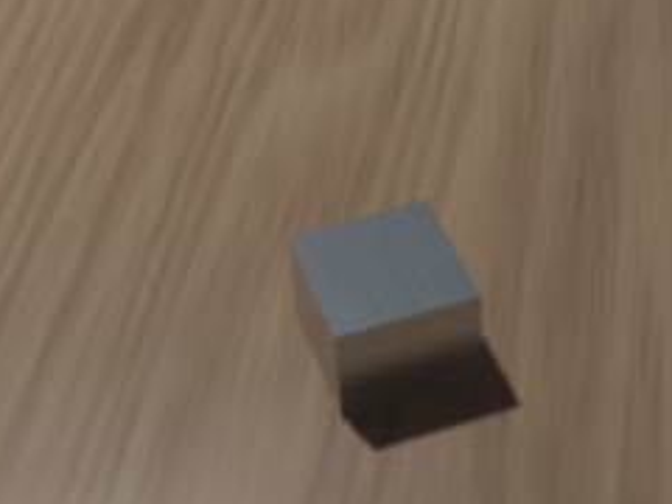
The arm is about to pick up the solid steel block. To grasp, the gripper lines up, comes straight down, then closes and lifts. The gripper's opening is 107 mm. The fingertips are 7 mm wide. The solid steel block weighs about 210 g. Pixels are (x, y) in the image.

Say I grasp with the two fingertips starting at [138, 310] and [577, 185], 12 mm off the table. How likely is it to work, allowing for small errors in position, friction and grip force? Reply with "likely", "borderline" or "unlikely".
borderline
